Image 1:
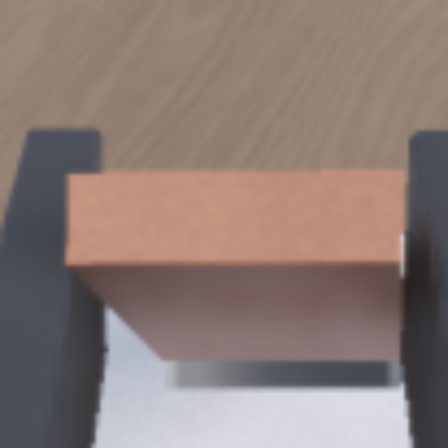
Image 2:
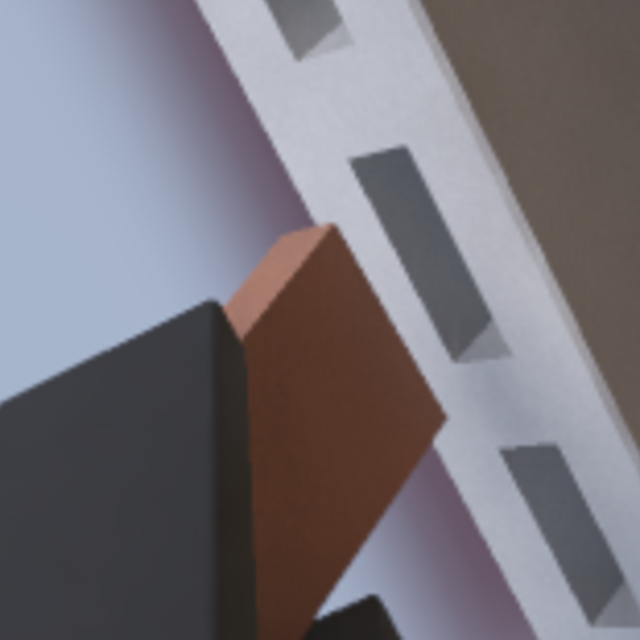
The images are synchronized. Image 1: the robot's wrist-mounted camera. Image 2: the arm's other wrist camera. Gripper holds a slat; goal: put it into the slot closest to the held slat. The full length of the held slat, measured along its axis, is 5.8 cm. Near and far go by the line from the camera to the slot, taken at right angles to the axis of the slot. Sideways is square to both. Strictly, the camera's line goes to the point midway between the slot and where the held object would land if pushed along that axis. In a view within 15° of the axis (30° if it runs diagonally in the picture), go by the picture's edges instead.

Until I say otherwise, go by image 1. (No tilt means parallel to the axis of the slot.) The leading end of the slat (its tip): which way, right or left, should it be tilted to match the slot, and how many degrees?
Left, 3°

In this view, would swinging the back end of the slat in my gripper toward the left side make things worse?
Yes

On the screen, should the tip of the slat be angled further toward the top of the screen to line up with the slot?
No
